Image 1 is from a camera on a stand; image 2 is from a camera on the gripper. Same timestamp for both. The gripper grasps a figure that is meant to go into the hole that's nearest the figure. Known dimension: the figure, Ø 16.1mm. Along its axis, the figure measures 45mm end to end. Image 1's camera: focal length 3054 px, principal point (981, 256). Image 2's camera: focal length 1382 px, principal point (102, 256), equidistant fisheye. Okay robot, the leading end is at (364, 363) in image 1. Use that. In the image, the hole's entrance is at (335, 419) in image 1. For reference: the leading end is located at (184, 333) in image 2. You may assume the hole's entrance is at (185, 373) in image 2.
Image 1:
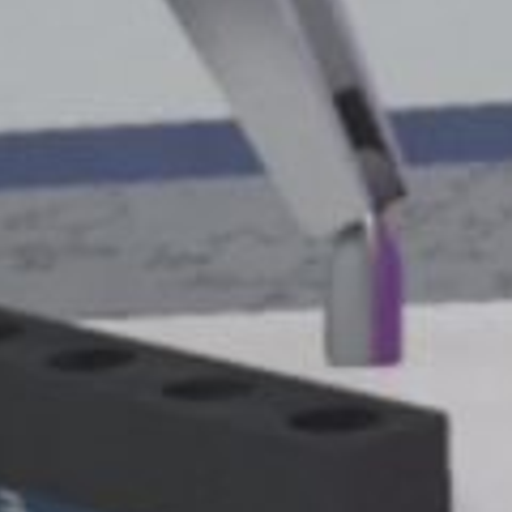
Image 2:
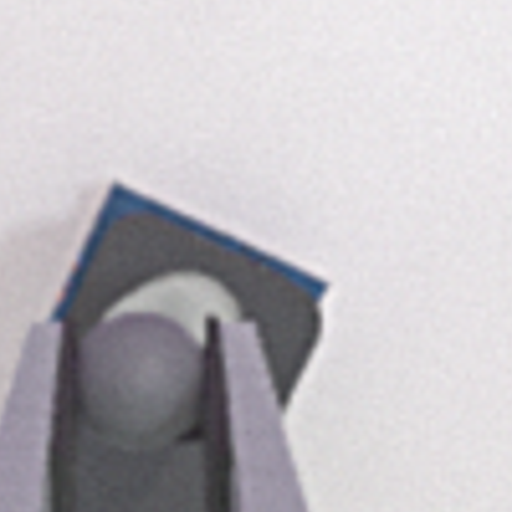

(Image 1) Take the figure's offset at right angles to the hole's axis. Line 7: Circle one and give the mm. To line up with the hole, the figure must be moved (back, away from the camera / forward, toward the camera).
Back, away from the camera, 2.3 mm
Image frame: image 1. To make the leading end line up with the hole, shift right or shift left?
Left
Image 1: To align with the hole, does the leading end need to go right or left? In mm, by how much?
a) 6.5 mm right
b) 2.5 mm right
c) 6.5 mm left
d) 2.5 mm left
c
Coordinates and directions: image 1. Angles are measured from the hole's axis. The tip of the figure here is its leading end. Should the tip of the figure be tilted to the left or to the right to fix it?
The tip should be tilted to the right.
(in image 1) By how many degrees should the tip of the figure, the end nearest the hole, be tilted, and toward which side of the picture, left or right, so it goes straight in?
2° to the right
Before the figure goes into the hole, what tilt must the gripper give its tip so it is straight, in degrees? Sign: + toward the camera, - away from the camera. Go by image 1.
-8°
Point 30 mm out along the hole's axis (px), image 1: (328, 280)
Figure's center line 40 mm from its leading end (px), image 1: (363, 171)
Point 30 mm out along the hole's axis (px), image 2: (192, 407)
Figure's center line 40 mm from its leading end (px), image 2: (137, 383)
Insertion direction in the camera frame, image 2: [0.03, -0.05, 1.00]
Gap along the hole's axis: 12.3 mm
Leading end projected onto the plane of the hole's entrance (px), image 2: (181, 324)
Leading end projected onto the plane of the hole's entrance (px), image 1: (367, 420)
